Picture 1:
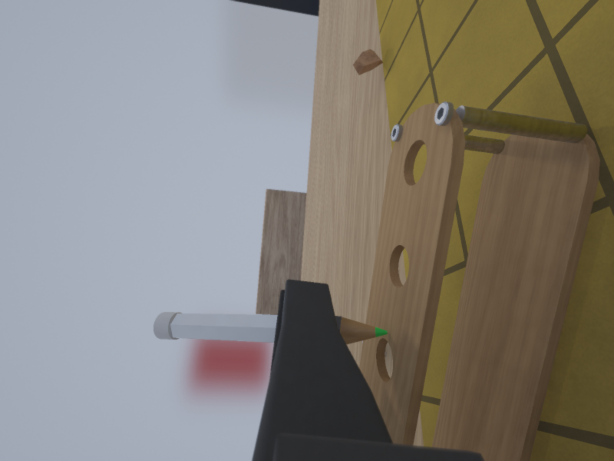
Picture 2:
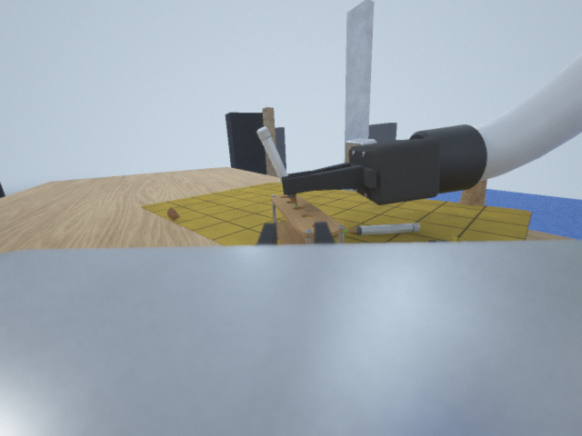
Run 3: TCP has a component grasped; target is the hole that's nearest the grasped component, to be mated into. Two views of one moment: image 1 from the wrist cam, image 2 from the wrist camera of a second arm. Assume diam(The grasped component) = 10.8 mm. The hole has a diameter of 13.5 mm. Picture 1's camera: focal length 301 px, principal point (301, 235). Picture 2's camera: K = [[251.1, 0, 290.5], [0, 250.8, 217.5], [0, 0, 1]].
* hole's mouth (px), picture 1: (384, 359)
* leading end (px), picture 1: (387, 332)
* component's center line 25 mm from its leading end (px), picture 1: (313, 330)
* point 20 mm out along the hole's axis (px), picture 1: (325, 357)
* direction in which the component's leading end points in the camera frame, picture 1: [0.95, -0.06, -0.30]
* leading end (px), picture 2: (296, 205)
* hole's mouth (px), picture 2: (299, 208)
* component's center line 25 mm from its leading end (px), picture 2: (288, 187)
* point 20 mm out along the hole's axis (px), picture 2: (298, 190)
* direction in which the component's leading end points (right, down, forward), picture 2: [0.37, 0.76, 0.54]
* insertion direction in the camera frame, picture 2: [0.04, 0.96, 0.29]
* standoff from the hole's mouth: 0 mm
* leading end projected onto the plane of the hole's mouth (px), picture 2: (296, 206)
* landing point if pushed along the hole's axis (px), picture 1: (388, 332)
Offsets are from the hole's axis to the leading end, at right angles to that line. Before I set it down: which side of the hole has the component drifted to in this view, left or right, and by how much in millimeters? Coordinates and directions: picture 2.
Left, 2 millimeters
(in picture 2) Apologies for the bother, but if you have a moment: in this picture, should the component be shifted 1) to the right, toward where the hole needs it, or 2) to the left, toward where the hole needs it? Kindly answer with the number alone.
1
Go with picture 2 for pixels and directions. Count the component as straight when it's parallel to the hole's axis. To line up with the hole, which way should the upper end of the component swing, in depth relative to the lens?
Away from the lens
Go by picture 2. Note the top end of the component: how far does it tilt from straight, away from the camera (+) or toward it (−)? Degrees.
-19°
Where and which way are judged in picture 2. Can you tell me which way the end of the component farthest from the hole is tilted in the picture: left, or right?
Left
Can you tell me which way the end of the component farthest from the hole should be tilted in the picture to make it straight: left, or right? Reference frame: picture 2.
Right
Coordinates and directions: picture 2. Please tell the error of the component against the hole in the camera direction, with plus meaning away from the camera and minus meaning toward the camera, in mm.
+9 mm
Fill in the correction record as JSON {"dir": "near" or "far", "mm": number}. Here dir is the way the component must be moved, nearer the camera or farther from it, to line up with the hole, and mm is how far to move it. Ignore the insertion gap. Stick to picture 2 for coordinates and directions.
{"dir": "near", "mm": 9}
